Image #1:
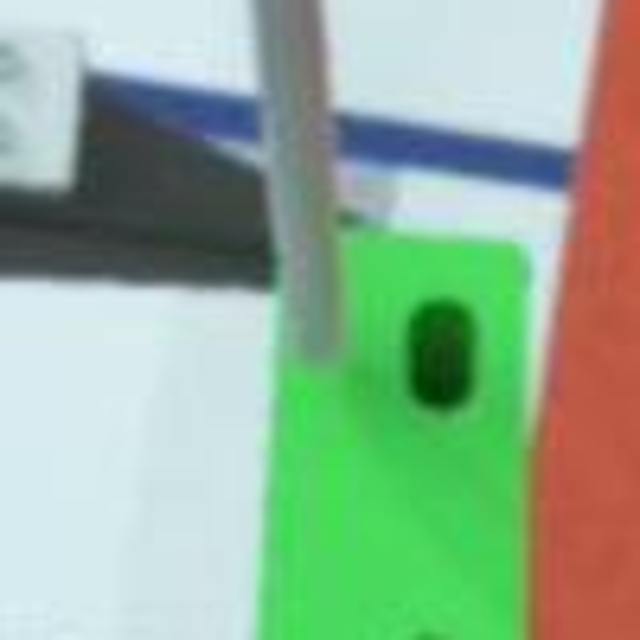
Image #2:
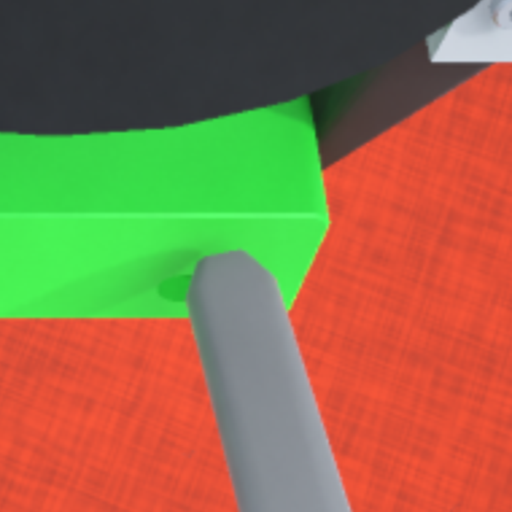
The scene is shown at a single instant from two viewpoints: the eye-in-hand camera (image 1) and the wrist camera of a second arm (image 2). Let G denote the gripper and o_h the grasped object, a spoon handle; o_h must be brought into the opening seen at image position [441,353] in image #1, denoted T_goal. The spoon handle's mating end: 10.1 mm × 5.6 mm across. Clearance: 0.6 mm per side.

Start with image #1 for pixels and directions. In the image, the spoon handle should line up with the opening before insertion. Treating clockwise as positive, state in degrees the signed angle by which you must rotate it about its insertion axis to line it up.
+9°
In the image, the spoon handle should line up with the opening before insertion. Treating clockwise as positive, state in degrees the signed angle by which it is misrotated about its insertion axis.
-9°
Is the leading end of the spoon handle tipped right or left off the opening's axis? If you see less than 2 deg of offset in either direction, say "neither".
right
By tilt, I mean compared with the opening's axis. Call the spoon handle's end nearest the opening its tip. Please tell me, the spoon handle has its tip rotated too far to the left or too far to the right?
Too far to the right.
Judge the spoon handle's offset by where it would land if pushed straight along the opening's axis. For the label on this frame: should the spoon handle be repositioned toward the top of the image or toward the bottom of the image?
Bottom
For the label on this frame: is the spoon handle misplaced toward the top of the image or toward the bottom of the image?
Top
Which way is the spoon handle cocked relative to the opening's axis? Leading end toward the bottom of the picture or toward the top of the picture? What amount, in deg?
down, 8 deg
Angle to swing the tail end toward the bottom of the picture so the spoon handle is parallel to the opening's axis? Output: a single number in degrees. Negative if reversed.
8
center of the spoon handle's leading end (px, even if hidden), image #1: (316, 334)
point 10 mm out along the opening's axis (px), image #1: (450, 326)
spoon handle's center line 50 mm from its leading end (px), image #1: (292, 75)
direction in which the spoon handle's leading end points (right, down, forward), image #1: [0.06, 0.54, 0.84]
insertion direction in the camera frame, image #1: [0.00, 0.42, 0.91]
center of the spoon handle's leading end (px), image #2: (222, 261)
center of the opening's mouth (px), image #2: (203, 288)
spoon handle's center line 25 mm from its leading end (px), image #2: (282, 472)
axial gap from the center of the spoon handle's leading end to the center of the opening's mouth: 3 mm
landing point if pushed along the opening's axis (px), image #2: (219, 236)
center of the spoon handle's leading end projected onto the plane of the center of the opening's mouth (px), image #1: (316, 343)
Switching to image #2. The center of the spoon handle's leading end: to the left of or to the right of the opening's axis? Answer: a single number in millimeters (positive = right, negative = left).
2
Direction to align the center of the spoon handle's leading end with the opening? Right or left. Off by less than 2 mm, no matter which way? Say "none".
left
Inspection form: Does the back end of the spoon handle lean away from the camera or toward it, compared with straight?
The back end leans 2° toward the camera.
